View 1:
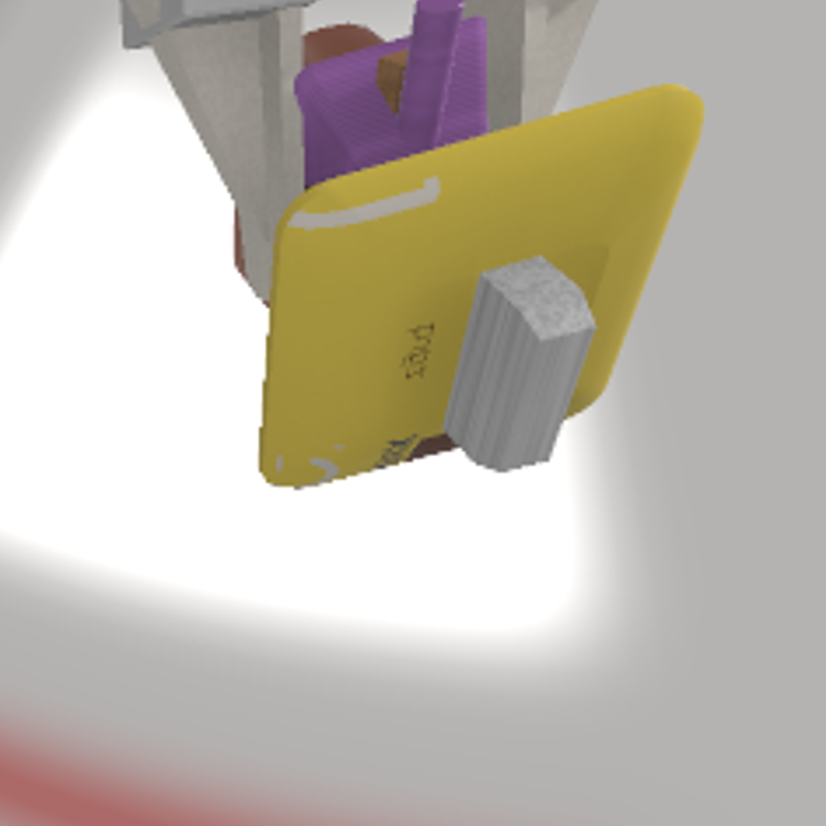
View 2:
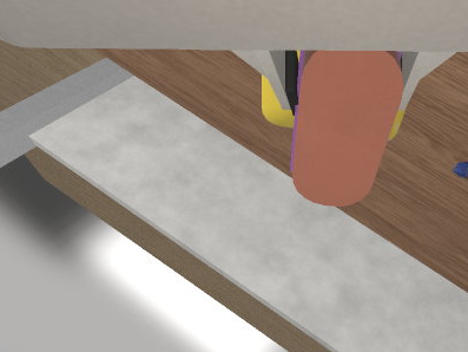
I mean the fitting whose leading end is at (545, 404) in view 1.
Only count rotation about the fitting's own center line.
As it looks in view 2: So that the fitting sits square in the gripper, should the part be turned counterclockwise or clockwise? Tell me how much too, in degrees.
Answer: Counterclockwise, 10°
